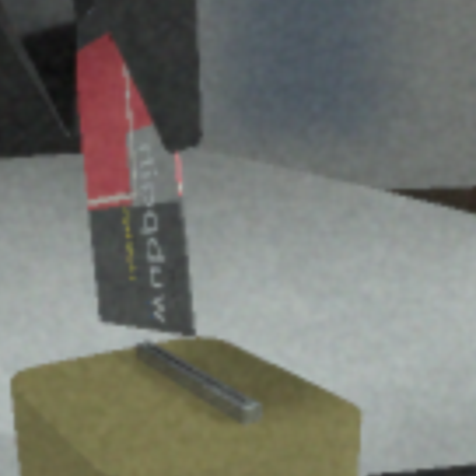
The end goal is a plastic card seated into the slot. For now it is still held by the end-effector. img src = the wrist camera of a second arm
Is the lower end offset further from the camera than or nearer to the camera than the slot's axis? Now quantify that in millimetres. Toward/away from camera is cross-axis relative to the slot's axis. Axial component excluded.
Can't tell exactly from this view: somewhere between 14 mm nearer and 2 mm nearer. A closer look or another angle would help.
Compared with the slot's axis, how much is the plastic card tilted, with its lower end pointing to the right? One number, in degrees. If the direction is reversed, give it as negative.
4
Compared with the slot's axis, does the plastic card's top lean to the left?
yes
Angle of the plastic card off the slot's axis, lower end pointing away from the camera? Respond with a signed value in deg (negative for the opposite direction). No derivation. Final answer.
-10
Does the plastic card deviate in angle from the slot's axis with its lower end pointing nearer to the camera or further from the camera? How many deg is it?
10° nearer
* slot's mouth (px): x=192, y=370
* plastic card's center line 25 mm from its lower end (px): x=132, y=230
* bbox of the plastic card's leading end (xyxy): [101, 322, 192, 336]
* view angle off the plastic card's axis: 83°
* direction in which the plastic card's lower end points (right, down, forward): [0.09, 0.99, 0.14]
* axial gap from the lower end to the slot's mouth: 14 mm
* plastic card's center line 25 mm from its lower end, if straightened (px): x=139, y=231
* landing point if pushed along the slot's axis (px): x=144, y=380
